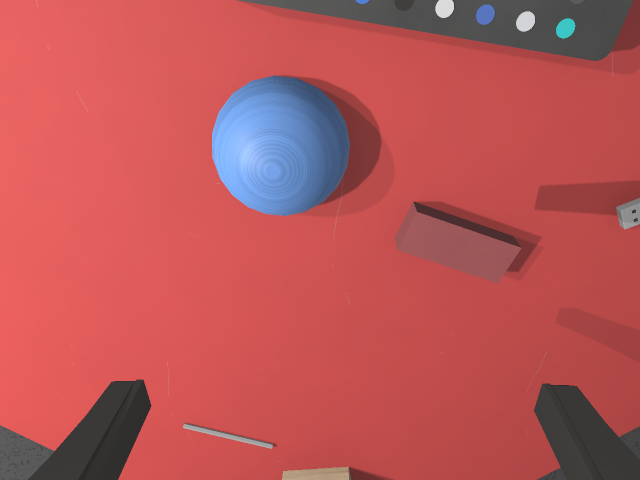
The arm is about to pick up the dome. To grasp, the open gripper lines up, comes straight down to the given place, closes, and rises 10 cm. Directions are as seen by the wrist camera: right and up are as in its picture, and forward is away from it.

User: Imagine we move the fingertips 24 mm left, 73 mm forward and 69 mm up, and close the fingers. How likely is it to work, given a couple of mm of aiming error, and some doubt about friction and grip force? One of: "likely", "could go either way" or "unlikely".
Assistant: unlikely
